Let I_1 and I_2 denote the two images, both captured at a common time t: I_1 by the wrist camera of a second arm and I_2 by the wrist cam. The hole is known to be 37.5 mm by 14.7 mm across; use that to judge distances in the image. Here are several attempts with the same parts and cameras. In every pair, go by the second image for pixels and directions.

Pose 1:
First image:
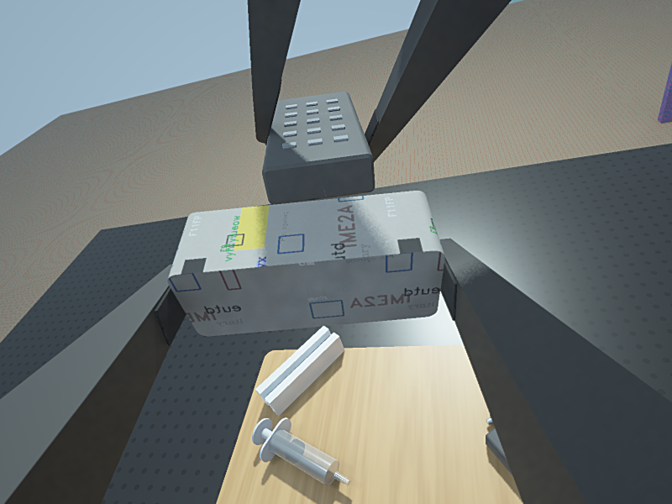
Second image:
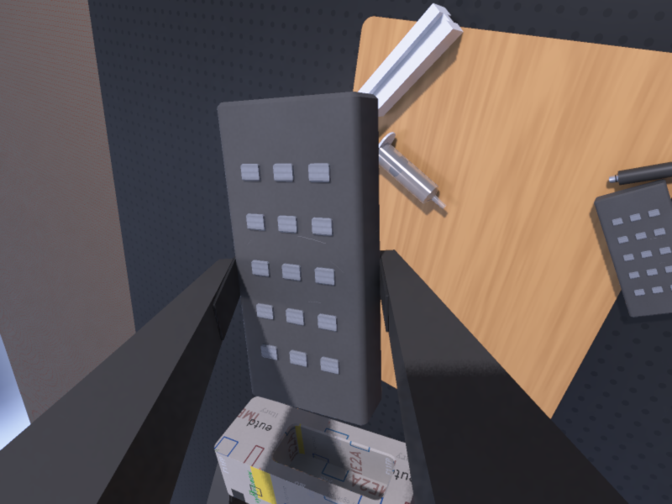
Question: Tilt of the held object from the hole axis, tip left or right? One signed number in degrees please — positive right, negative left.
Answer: -3
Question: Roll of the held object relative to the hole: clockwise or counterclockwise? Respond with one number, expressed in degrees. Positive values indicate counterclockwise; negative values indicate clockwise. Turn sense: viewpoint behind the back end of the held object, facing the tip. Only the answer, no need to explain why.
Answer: 0
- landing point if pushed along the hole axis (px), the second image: (323, 455)

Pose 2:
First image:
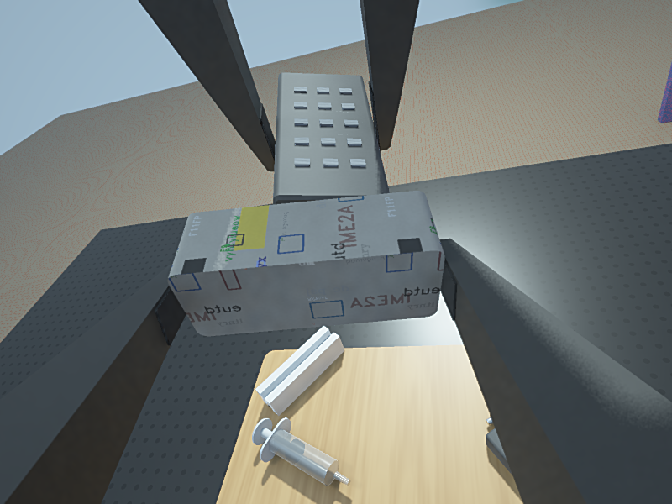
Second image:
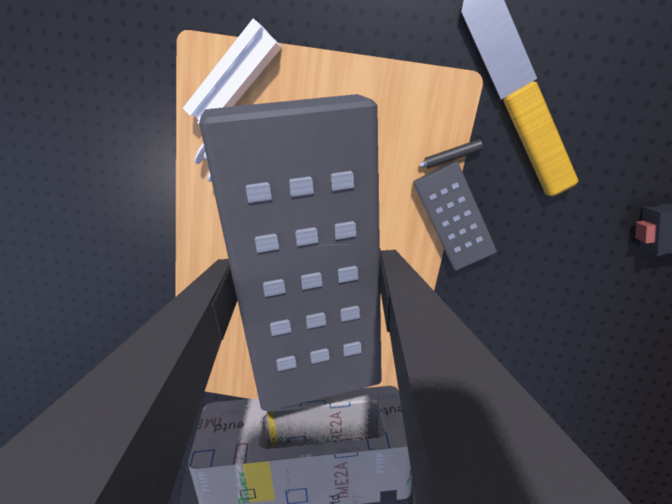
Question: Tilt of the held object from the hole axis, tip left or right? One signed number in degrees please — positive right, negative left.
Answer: 1
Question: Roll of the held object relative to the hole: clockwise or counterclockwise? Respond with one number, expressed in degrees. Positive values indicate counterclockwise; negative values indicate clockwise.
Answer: 9
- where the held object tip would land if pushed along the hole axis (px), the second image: (321, 413)

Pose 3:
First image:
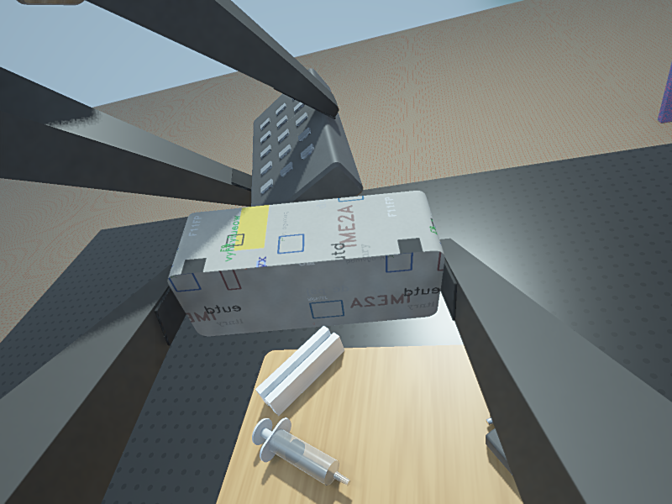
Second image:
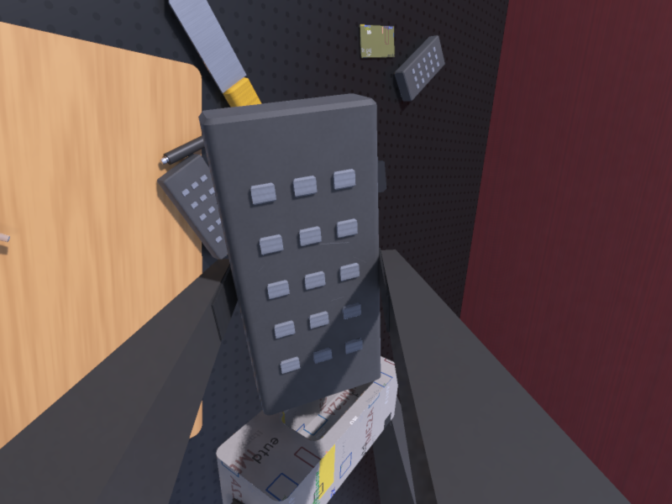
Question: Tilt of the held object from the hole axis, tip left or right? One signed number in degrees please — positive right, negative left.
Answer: 5
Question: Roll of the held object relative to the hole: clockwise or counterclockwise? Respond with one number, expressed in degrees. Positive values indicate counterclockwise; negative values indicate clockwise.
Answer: -34
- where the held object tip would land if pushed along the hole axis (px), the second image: (319, 407)

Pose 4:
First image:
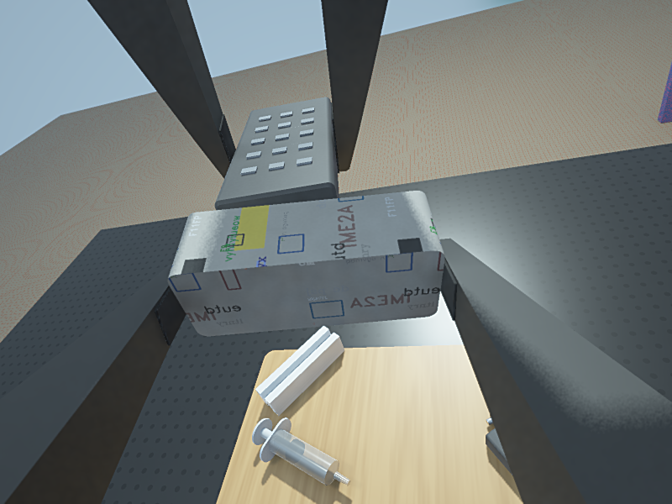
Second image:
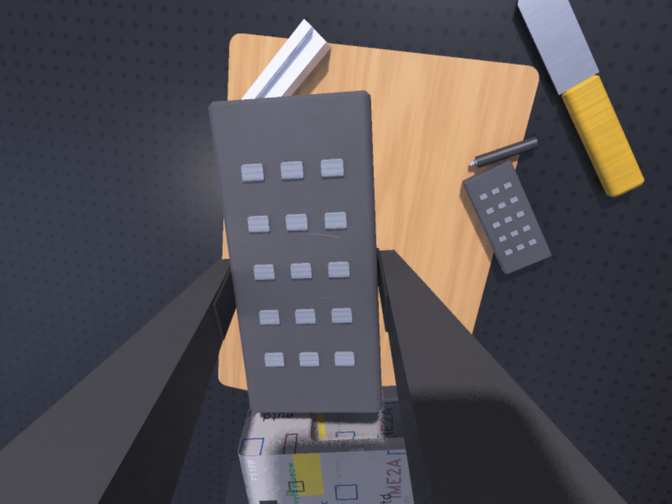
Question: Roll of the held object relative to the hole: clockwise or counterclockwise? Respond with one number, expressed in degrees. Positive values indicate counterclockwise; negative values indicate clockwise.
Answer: -4
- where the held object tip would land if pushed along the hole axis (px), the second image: (320, 423)

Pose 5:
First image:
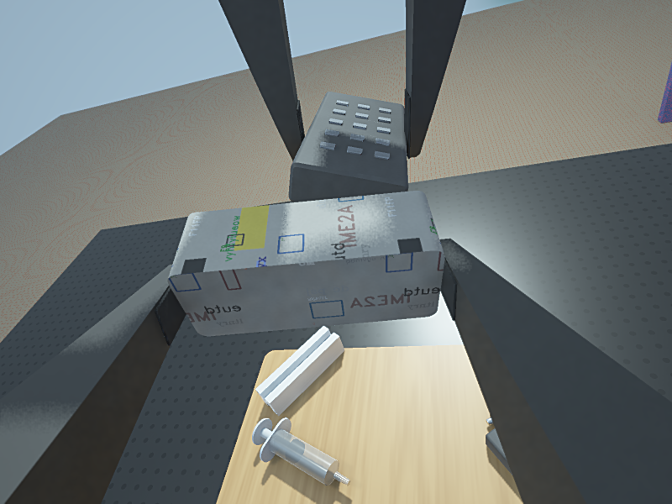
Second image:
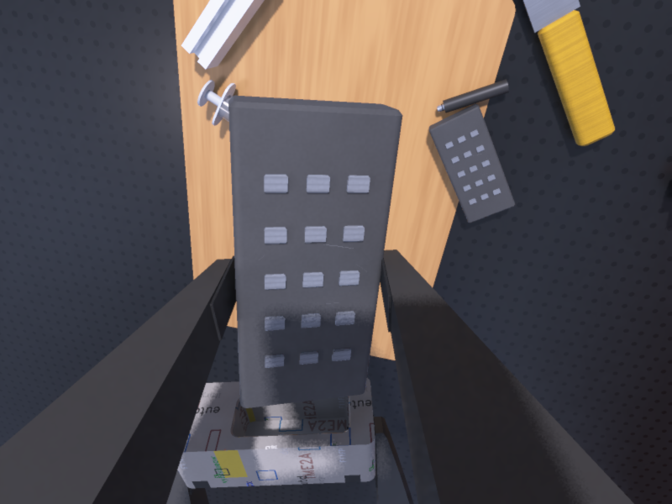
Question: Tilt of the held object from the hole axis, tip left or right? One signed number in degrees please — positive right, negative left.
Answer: -10
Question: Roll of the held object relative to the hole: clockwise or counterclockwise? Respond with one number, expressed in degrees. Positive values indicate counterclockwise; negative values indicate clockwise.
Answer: 13
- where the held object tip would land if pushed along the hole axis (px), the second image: (307, 416)

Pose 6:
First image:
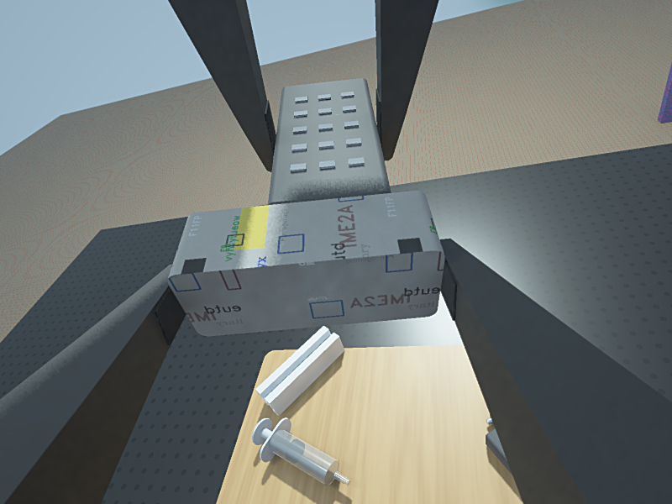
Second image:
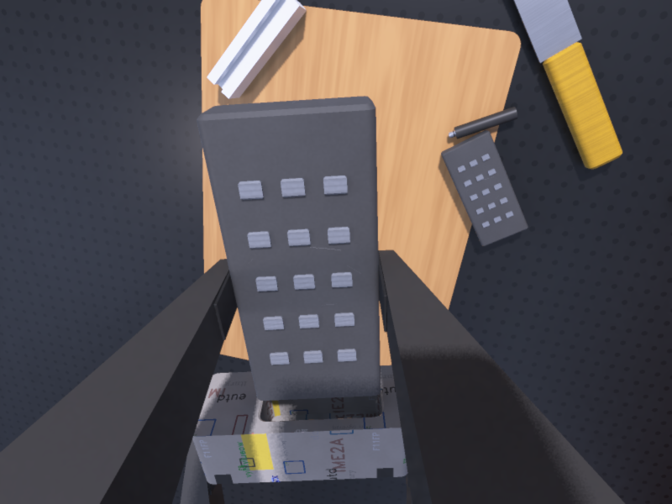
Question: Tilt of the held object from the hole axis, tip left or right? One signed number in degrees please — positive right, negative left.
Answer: 0
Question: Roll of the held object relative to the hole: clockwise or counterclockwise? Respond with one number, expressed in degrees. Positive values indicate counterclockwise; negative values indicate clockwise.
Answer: 0
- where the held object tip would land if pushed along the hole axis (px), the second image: (321, 398)
